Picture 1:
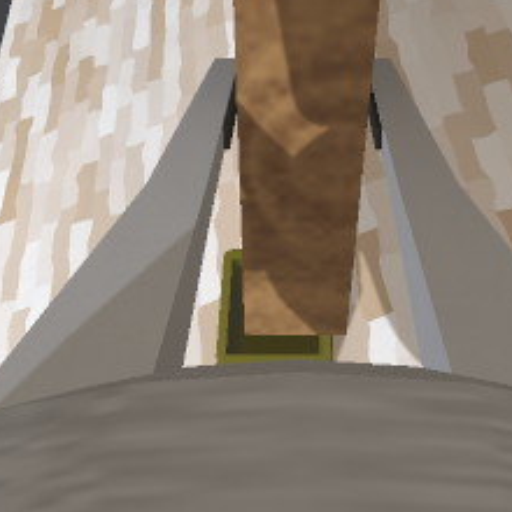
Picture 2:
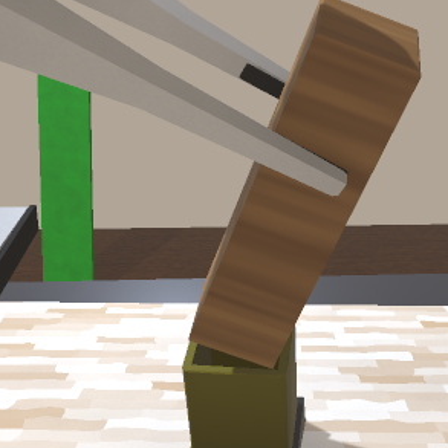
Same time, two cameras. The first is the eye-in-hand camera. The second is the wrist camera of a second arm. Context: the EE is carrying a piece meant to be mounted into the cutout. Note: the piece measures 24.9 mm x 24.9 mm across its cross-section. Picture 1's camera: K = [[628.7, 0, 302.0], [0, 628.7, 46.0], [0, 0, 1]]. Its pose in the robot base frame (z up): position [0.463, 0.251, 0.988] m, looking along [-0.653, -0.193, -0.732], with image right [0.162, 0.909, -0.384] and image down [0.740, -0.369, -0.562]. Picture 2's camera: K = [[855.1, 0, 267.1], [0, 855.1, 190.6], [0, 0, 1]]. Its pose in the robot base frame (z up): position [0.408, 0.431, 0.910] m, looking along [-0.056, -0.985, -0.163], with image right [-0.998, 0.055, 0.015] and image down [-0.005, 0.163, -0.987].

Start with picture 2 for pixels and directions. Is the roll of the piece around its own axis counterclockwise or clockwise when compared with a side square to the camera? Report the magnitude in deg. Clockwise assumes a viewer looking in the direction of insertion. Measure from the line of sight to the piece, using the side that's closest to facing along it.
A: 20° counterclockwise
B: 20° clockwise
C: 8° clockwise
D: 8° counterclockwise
D
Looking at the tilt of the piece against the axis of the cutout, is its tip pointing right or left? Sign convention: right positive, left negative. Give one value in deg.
-21
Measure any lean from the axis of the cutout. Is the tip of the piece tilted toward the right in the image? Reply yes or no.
no
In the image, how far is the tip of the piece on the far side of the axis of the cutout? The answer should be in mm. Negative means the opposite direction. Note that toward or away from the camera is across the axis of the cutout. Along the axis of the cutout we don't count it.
-6
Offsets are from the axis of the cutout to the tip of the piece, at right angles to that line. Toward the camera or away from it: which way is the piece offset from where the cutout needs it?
Toward
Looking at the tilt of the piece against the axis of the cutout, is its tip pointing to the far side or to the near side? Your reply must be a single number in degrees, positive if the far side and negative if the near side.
+6
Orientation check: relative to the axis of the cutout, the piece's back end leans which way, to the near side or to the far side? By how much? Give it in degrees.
near side, 6°
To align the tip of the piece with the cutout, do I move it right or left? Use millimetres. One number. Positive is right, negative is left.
+1
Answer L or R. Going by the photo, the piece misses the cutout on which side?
L
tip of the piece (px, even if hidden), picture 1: [295, 293]
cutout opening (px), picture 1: [275, 304]
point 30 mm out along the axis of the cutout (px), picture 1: [271, 268]
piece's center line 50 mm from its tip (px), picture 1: [300, 146]
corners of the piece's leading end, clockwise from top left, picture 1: [253, 256], [338, 257], [343, 334], [247, 333]
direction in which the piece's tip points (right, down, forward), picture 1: [-0.03, 0.86, 0.52]
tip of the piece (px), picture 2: [236, 325]
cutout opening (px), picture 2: [240, 337]
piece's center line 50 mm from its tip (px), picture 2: [296, 194]
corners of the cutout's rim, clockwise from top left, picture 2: [206, 308], [286, 312], [277, 369], [191, 364]
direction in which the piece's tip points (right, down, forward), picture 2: [-0.33, 0.77, 0.55]
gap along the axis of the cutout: 10 mm
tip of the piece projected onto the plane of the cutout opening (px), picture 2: [238, 350]
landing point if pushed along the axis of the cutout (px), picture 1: [296, 303]
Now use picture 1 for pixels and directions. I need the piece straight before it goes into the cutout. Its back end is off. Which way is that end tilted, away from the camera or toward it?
Away from the camera.
